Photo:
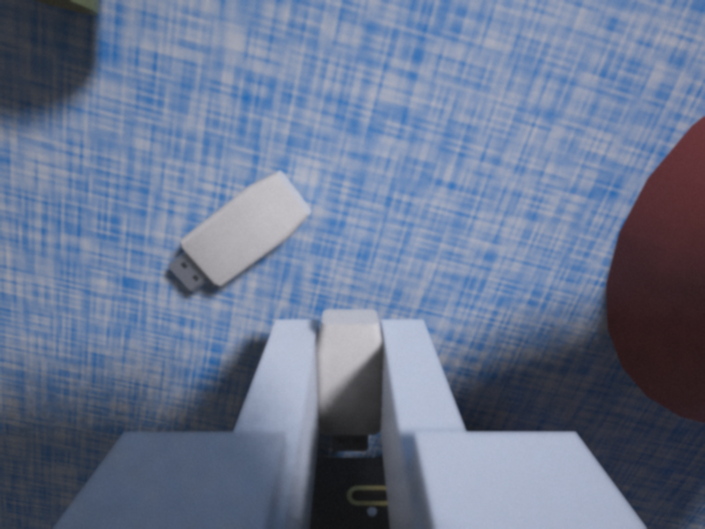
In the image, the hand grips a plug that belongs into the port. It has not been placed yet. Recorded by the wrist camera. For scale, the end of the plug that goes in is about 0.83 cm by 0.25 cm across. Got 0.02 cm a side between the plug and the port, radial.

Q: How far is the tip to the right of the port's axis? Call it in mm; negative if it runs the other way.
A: -4.9
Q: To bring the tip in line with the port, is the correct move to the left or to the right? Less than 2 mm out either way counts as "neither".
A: Right
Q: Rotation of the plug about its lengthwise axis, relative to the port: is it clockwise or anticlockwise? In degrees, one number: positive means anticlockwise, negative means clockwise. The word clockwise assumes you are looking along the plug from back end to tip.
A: 0.0
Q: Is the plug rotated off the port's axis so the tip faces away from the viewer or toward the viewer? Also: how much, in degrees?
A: 1.0 degrees away
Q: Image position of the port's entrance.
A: [371, 495]
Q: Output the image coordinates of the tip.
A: [349, 448]
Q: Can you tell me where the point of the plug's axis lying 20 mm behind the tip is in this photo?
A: [349, 371]
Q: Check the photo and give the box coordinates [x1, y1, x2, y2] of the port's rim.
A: [351, 489, 390, 501]
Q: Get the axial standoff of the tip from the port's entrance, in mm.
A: 10.3
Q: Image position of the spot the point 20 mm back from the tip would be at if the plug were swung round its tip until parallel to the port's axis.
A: [349, 371]
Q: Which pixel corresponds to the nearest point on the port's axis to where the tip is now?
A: [371, 459]
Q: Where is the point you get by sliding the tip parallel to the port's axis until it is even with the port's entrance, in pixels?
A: [349, 483]
